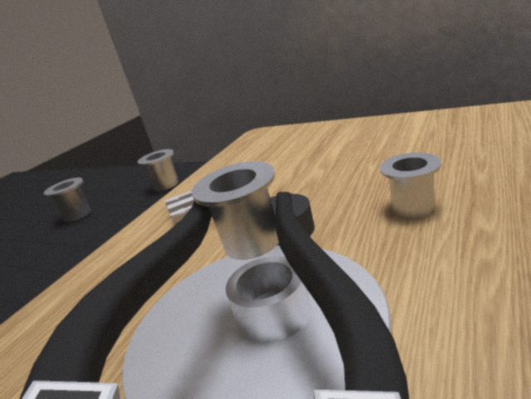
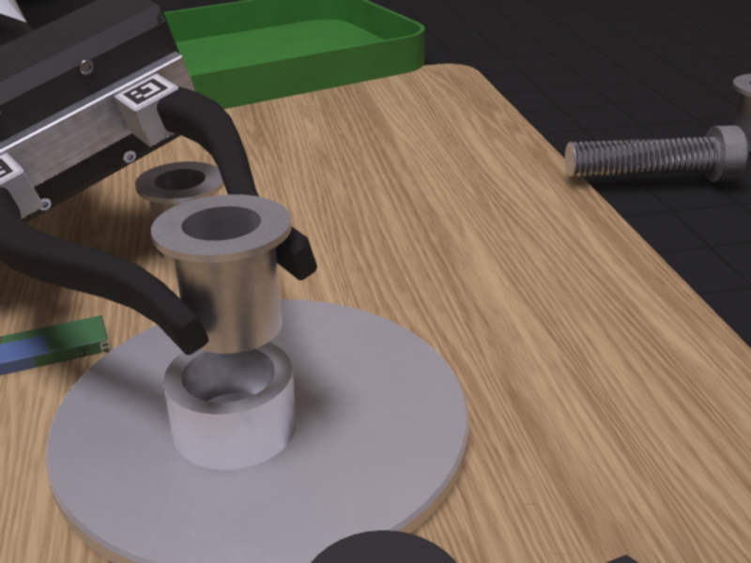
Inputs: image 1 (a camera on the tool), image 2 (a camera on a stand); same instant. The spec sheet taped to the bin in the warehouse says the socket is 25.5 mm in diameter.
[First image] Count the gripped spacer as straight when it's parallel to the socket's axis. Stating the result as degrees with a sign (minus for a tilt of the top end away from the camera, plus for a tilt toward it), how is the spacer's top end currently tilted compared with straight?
+2°

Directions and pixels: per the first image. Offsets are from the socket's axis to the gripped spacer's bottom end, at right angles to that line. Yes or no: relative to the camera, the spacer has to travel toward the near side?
Yes

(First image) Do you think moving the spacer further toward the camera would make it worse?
No
